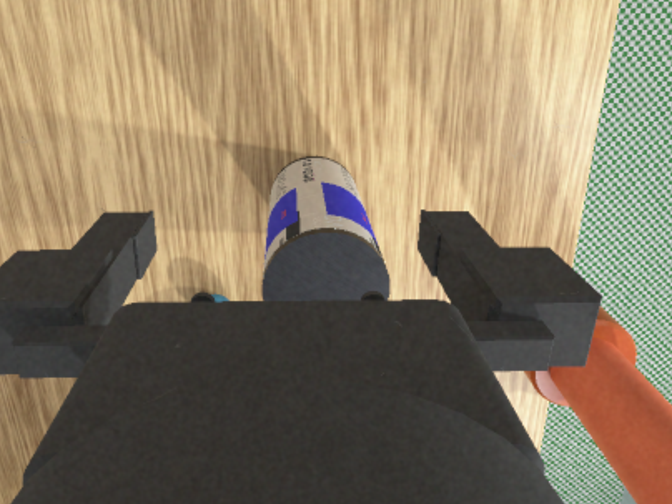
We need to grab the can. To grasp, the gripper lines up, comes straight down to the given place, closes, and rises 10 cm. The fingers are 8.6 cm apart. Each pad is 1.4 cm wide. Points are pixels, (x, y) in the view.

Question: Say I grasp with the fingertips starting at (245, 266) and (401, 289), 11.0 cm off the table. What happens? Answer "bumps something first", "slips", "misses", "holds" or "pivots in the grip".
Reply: holds
